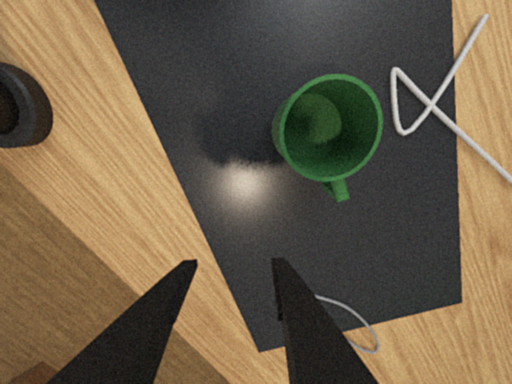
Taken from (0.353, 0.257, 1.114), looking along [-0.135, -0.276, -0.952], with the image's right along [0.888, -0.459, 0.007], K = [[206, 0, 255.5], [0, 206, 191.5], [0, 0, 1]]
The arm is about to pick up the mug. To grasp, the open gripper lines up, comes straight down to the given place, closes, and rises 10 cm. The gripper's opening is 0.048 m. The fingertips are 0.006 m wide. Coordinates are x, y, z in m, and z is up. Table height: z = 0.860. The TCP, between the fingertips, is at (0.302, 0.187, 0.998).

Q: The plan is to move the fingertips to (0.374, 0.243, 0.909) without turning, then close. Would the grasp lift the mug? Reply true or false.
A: true
